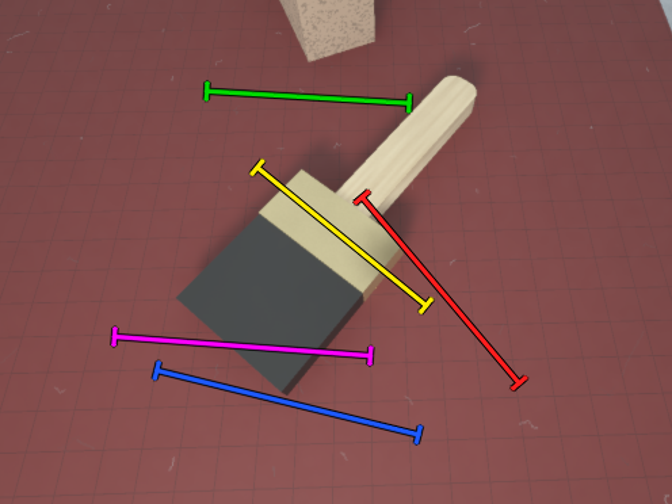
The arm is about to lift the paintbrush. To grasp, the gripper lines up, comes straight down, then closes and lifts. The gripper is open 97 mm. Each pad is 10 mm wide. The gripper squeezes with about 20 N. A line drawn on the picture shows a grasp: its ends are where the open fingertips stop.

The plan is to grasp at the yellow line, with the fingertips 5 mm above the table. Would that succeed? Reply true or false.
true
